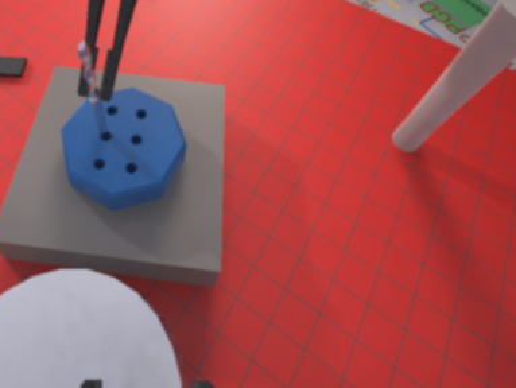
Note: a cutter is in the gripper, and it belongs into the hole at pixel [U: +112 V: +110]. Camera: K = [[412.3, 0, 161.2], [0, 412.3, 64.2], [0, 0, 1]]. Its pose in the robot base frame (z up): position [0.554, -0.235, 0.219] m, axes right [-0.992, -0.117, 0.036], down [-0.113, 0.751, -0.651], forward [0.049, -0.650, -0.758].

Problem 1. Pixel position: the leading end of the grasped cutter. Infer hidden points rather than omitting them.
(102, 129)
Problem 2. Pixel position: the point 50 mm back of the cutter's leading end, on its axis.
(85, 59)
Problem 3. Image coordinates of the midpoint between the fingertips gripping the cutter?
(93, 98)
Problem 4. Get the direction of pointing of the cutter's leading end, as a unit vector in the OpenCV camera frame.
[0.03, 0.67, 0.75]
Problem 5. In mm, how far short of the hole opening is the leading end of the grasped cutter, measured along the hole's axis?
2 mm
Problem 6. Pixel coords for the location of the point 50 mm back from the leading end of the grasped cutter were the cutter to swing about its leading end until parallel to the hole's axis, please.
(93, 61)
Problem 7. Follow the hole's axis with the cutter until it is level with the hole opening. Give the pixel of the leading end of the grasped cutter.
(103, 131)
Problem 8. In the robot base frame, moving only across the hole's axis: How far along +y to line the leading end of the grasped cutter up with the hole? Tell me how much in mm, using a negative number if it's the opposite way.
-13
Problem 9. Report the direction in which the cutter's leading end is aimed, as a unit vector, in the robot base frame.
[-0.07, 0.01, -1.00]
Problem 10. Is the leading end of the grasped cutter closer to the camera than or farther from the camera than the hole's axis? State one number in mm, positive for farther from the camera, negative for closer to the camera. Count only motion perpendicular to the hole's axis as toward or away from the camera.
-11
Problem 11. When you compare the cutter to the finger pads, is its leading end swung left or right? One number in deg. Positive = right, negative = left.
4
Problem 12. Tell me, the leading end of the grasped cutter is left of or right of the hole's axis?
left
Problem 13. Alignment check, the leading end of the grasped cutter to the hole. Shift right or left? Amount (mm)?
right, 6 mm
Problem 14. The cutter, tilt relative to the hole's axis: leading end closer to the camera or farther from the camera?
closer
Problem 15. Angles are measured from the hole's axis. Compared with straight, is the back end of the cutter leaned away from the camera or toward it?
Away from the camera
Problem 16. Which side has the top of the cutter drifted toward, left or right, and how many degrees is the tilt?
Left, 4°
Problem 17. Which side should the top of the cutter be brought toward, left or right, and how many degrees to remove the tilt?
Right, 4°
